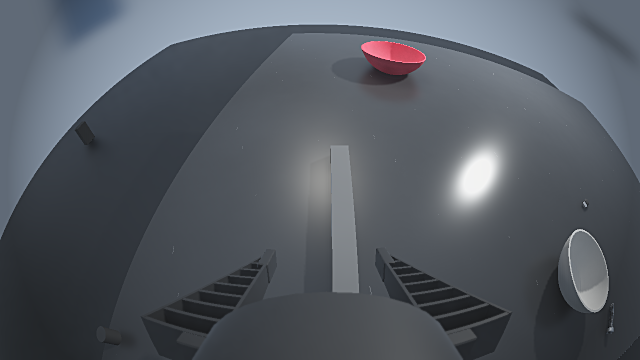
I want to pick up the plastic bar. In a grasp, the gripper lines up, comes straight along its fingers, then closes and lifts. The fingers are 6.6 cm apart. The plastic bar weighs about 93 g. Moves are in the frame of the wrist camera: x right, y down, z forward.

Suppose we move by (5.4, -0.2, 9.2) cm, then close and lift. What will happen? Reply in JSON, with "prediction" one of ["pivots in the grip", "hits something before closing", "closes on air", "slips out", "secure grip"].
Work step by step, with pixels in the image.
Open fingertips: (343, 227) and (403, 224)
Their height above the table: 1.2 cm
Way in: a finger hits the plastic bar at (343, 238).
Answer: {"prediction": "hits something before closing"}

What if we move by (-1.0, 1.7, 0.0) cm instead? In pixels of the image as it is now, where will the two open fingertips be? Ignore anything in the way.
(263, 280) and (359, 280)

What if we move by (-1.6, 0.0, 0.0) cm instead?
(254, 257) and (352, 257)
